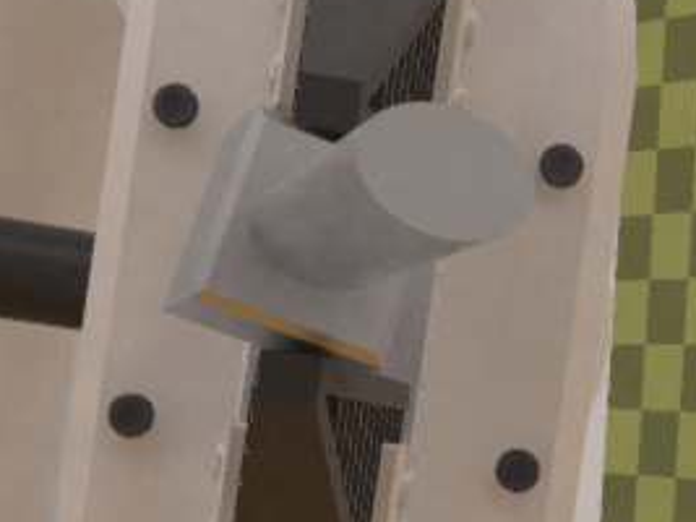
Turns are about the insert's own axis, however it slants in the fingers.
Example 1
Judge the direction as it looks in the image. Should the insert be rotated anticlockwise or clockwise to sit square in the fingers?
Anticlockwise
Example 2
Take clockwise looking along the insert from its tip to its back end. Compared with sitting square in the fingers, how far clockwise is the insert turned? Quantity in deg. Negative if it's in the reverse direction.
+12
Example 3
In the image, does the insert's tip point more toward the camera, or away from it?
Toward
